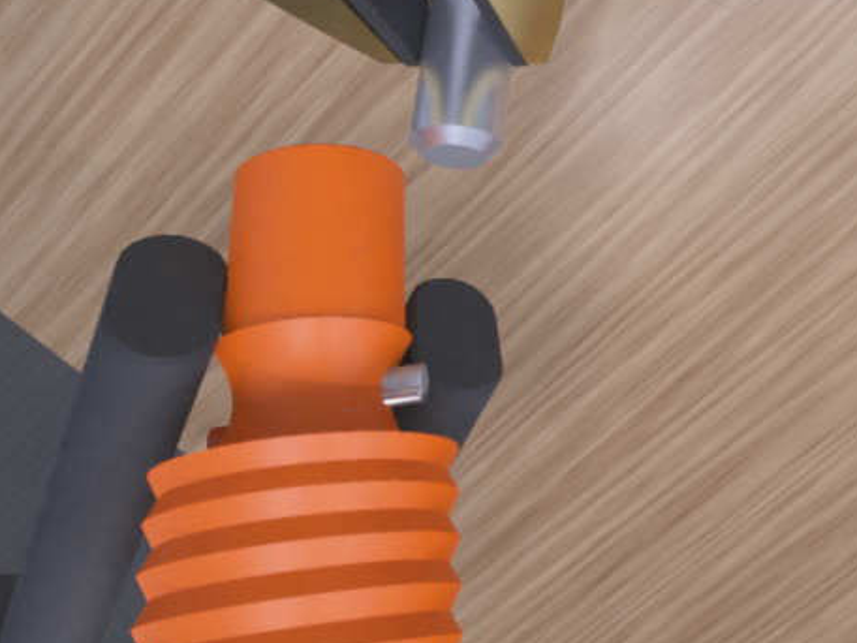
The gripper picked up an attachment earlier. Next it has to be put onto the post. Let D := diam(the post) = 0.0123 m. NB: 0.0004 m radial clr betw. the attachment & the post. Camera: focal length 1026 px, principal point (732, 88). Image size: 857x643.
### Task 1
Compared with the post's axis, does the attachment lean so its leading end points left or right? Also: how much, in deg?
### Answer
8° left

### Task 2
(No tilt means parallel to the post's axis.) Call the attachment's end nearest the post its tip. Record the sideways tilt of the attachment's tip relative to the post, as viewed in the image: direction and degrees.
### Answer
Left, 8°

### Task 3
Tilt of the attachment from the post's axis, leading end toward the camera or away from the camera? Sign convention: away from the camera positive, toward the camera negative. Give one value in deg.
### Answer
4

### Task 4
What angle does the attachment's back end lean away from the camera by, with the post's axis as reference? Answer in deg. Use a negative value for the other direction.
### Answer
-4

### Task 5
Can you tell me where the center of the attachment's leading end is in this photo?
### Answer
(321, 177)

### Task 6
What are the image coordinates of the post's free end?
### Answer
(454, 157)

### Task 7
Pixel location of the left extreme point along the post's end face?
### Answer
(421, 152)

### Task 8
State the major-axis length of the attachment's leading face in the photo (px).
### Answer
169

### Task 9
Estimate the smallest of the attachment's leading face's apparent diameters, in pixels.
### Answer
65

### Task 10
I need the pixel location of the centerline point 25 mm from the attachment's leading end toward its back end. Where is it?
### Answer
(314, 372)

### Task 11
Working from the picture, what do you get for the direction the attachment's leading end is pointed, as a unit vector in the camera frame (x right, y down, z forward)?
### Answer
[-0.15, -0.88, 0.46]

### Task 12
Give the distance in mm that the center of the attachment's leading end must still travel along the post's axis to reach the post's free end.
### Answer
4.0 mm

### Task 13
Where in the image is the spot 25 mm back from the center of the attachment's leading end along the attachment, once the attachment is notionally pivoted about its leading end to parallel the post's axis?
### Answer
(283, 375)

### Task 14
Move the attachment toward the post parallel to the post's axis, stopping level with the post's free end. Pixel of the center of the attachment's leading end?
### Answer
(327, 148)
